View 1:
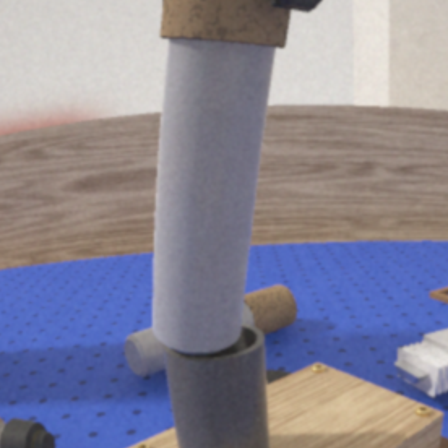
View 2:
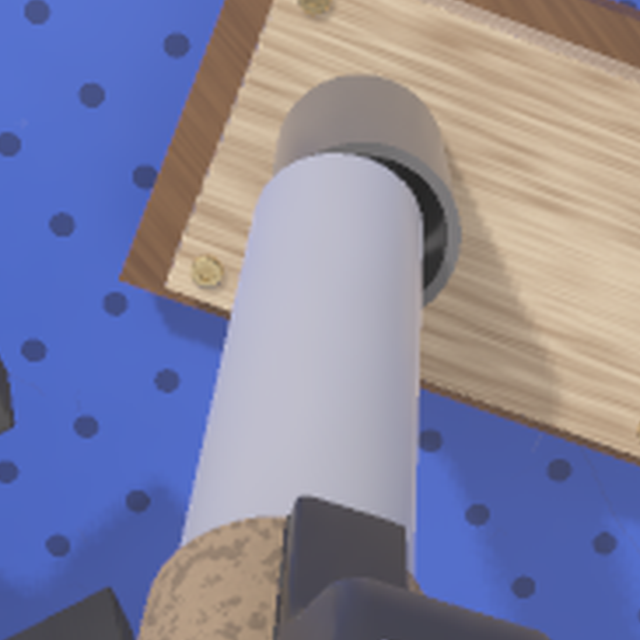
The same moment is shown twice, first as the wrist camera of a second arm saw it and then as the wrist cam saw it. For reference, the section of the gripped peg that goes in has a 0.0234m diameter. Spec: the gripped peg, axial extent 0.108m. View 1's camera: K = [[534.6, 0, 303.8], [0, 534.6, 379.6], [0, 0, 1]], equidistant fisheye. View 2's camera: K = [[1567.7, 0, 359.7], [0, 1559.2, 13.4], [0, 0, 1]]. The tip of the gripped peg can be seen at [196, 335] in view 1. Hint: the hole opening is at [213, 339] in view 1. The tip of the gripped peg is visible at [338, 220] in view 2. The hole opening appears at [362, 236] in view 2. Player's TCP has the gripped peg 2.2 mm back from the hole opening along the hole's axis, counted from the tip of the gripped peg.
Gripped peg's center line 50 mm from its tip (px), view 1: [210, 147]
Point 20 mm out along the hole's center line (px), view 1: [207, 268]
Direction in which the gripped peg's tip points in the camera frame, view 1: [-0.15, 0.81, 0.56]
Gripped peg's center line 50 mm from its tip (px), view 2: [309, 456]
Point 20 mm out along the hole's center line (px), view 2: [364, 289]
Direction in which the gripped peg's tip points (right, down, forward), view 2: [0.05, -0.40, 0.92]
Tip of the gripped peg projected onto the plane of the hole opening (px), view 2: [338, 215]
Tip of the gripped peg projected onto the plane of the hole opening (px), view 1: [197, 342]
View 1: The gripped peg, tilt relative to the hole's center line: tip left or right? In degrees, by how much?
Left, 8°
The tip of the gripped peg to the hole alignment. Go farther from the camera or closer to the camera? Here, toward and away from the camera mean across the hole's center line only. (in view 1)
Farther
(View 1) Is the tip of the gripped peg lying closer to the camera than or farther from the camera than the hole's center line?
Closer
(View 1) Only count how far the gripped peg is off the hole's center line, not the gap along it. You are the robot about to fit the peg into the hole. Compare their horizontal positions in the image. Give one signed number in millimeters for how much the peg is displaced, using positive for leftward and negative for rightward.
+4.5 mm
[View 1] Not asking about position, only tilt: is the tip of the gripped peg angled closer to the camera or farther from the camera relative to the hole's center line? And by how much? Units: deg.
Farther, 10°
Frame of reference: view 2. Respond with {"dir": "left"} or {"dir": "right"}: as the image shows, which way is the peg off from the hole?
{"dir": "left"}
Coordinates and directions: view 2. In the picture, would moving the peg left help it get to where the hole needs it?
No
